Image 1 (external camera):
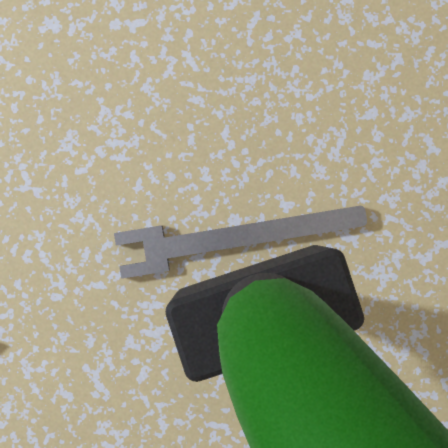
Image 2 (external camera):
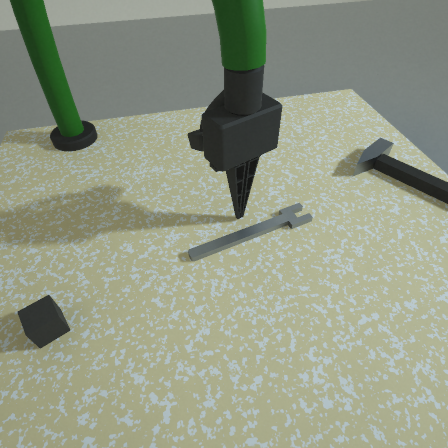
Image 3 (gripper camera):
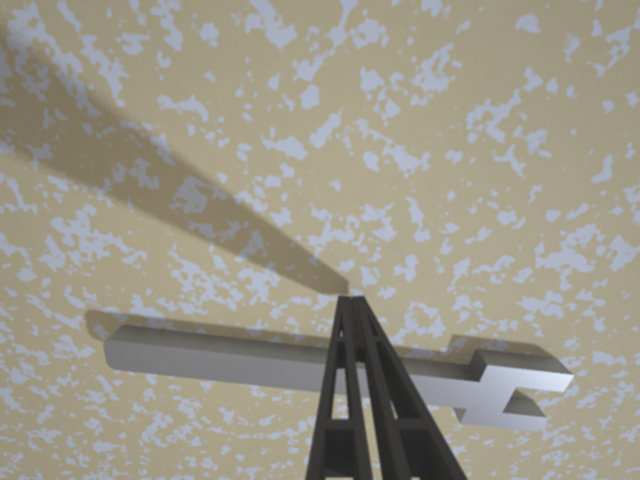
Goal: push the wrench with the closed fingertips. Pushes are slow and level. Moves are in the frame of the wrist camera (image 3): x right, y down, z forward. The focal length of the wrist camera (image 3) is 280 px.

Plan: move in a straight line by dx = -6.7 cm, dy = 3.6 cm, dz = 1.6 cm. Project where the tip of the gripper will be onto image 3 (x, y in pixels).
[201, 374]

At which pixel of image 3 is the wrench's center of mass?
[356, 373]

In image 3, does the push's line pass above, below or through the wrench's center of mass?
Above it

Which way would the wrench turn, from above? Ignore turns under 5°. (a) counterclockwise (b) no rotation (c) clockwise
a

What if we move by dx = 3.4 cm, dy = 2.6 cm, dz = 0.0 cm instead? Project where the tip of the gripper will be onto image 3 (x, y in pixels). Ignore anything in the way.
[434, 366]
